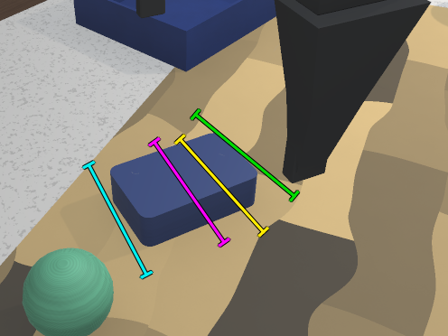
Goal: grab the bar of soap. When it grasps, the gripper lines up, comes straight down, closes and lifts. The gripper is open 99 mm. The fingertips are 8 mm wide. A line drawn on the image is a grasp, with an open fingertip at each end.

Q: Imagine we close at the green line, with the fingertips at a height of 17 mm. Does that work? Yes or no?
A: No
